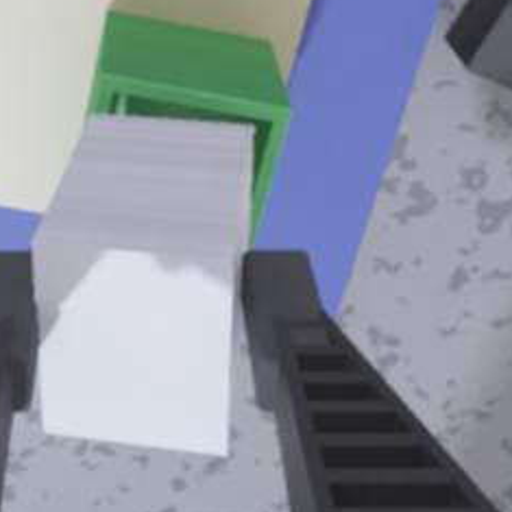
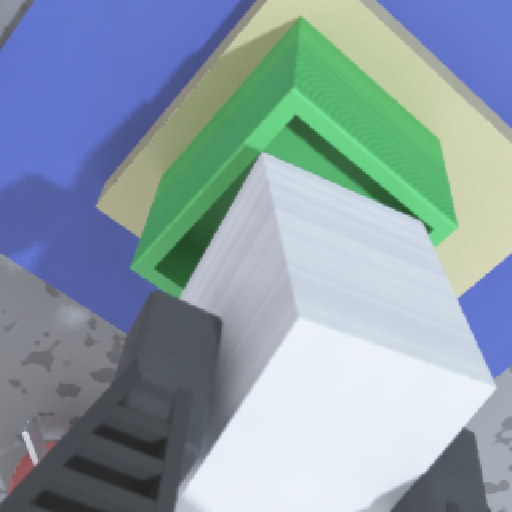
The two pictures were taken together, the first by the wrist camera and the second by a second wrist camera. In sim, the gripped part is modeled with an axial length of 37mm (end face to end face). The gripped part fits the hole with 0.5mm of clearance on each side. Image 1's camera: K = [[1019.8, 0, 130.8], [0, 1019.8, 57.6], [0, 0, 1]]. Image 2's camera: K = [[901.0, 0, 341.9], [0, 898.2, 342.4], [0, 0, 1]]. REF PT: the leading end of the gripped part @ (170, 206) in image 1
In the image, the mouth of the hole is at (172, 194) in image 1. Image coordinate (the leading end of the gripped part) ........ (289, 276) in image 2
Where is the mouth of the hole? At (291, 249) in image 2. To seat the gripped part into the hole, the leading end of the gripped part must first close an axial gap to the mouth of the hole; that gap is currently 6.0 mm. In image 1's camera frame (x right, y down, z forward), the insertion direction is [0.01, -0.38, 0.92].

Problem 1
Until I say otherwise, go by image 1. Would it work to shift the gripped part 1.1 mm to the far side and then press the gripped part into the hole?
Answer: Not yet. Tilt the gripped part's rear end 10° right, pivoting on its leading end. Twist it 12° clockwise, as seen from its rear end. Then make that move, and push it straight in.
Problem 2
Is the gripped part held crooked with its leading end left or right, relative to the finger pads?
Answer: right
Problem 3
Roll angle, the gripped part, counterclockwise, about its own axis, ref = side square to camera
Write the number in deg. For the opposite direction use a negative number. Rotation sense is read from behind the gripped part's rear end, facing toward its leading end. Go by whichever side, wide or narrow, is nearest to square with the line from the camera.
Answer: 12
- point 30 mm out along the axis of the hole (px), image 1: (178, 295)
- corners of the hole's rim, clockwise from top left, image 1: (112, 91), (273, 121), (227, 288), (77, 262)
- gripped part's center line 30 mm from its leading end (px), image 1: (141, 319)
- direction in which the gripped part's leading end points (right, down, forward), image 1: [0.18, -0.42, 0.89]
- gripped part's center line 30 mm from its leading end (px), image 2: (319, 412)
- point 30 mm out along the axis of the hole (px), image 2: (282, 369)
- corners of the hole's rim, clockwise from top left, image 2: (295, 114), (434, 229), (288, 361), (153, 268)
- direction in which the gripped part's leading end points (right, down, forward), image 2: [-0.17, -0.63, 0.75]
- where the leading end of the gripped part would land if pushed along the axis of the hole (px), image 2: (291, 255)
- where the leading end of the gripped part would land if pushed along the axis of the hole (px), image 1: (169, 188)
